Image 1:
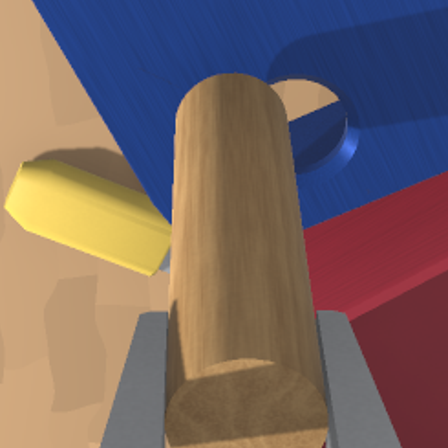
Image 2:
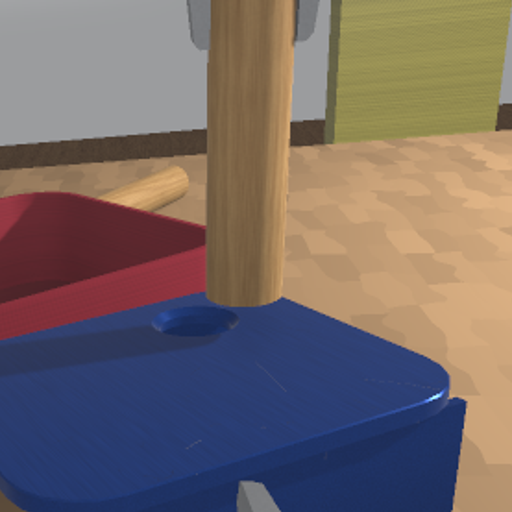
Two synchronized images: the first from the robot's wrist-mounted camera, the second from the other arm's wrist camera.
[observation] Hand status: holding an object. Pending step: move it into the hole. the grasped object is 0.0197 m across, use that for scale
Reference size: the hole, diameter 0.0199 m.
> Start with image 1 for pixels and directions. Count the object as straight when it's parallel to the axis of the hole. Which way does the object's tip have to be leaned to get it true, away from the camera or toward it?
Toward
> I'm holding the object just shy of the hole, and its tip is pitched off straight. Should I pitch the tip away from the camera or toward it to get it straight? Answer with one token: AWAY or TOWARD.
TOWARD
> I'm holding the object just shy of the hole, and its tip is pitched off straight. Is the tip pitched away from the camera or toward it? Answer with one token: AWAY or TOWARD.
AWAY
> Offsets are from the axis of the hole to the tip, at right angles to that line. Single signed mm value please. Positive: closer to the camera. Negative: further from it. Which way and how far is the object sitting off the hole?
8.3
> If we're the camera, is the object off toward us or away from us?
toward us
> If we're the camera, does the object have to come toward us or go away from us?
away from us
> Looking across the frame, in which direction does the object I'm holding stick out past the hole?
To the left.
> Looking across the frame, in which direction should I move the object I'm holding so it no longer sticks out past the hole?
To the right.
